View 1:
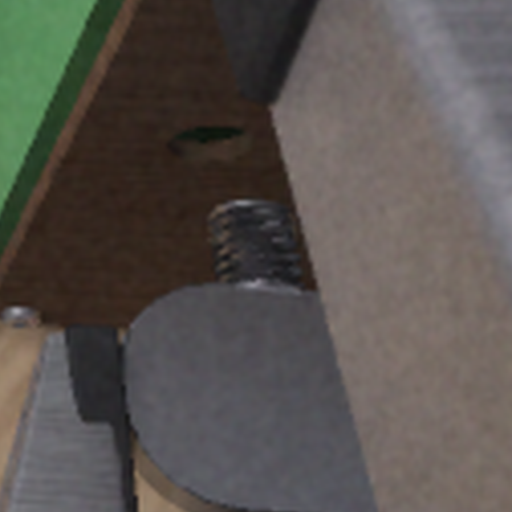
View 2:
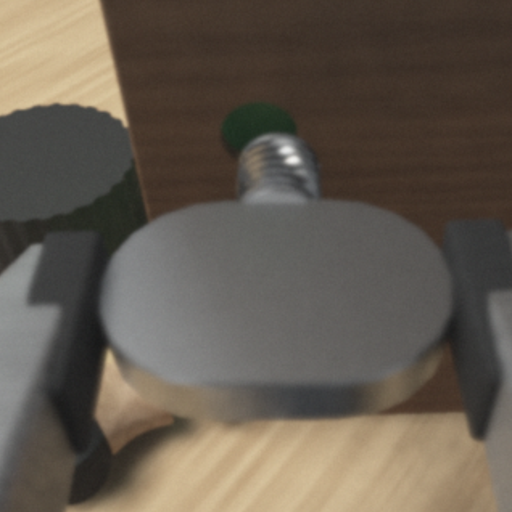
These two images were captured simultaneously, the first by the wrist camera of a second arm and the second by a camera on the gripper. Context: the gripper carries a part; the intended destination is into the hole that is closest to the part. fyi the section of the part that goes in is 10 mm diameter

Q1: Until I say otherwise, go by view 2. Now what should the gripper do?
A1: Shift the part 3 mm left and 3 mm to the far side. Then push it straight in.
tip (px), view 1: (250, 213)
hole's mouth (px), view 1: (211, 143)
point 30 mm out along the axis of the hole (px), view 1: (244, 392)
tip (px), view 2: (279, 164)
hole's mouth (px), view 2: (259, 135)
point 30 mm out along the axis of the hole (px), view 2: (258, 305)
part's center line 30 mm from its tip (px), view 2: (276, 364)
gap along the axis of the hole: 10 mm
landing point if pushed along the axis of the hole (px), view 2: (278, 116)
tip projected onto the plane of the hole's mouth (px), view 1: (239, 135)
